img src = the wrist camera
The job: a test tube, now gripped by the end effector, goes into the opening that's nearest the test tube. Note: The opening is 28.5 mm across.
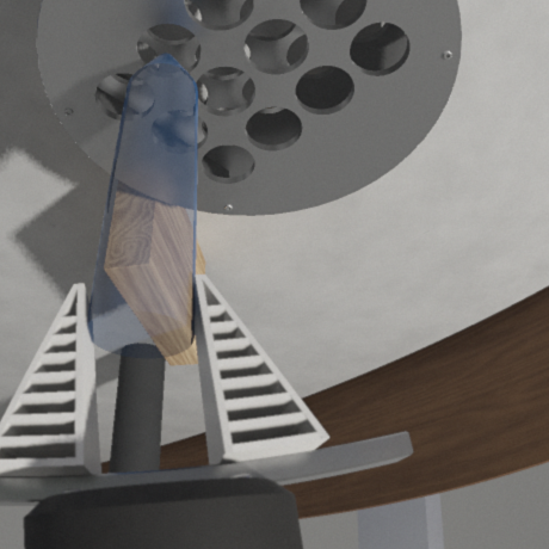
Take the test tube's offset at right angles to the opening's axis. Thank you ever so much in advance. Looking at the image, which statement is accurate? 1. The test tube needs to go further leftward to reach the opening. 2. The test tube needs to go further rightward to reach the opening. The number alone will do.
2
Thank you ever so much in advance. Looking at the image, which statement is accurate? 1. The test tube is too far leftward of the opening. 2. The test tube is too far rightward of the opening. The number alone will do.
1
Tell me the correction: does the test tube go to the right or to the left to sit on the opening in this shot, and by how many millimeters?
To the right, 0.9 millimeters
